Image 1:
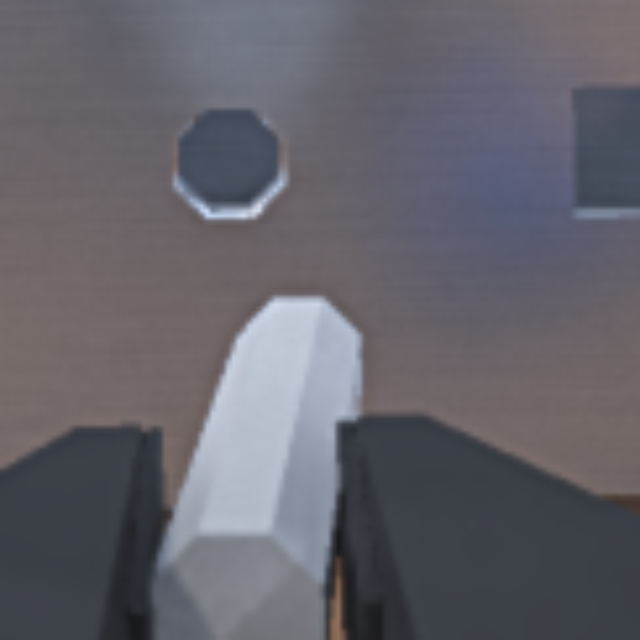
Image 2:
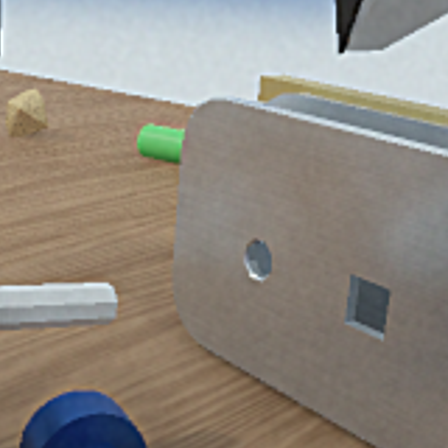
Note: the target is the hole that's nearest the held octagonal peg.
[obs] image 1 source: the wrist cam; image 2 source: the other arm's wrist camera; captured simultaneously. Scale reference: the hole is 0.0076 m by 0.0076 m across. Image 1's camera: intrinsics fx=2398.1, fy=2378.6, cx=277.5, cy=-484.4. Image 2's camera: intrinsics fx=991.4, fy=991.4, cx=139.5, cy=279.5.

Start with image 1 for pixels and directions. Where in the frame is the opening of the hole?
(229, 161)
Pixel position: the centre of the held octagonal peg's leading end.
(299, 362)
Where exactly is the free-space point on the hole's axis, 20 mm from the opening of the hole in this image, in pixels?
(230, 236)
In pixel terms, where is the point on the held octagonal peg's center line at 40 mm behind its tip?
(243, 596)
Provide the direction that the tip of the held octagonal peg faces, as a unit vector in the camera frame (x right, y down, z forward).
[0.07, 0.11, 0.99]
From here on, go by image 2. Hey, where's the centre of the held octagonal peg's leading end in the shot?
(107, 303)
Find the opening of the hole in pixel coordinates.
(258, 259)
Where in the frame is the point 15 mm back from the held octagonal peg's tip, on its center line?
(32, 307)
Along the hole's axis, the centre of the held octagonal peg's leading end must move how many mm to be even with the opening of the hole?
39.2 mm
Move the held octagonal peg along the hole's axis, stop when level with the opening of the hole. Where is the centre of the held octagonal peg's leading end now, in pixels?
(269, 274)
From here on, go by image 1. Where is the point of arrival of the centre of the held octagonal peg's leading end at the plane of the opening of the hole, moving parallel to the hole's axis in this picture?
(282, 188)
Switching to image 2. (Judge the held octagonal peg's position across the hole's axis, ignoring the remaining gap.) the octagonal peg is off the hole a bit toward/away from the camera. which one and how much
toward, 2.7 mm
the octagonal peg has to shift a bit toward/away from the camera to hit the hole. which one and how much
away, 2.7 mm
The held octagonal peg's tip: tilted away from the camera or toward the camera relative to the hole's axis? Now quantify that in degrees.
Toward, 3 degrees
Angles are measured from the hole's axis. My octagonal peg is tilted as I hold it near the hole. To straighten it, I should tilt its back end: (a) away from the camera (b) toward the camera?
b
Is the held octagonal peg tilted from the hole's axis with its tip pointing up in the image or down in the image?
Down
